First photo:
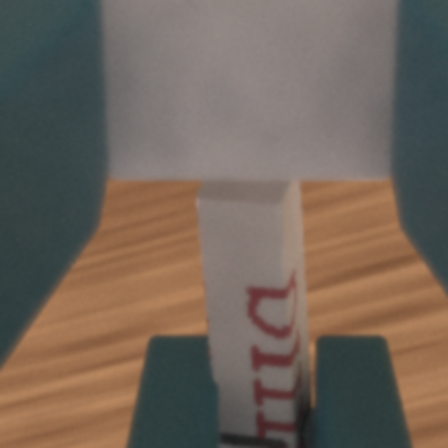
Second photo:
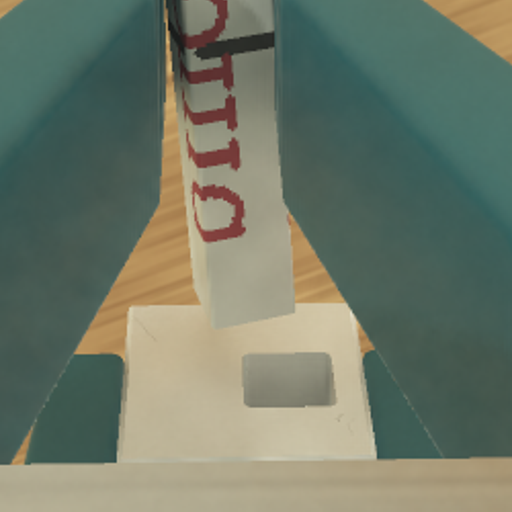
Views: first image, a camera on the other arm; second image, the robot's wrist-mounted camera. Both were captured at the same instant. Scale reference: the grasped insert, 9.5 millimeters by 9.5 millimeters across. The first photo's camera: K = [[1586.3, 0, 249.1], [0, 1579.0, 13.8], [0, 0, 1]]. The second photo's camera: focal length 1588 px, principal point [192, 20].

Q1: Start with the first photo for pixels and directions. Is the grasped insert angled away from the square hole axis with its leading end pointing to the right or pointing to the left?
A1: left
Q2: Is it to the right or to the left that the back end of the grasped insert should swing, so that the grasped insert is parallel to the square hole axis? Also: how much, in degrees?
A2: left, 4°
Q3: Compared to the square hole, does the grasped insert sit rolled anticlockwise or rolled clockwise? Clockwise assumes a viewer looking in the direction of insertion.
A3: anticlockwise
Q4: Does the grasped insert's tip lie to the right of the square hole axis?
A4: yes
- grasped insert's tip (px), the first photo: [247, 178]
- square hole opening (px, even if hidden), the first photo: [202, 114]
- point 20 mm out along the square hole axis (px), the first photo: [204, 273]
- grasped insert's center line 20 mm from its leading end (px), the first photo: [258, 329]
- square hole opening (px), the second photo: [288, 379]
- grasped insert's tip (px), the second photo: [244, 298]
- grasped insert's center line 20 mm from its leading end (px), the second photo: [230, 137]
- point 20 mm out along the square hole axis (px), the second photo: [288, 222]
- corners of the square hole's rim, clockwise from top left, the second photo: [241, 353], [330, 352], [337, 406], [243, 407]
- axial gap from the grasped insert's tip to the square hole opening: 9.2 mm
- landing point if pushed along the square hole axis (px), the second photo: [244, 368]
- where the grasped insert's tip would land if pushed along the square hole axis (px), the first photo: [247, 104]
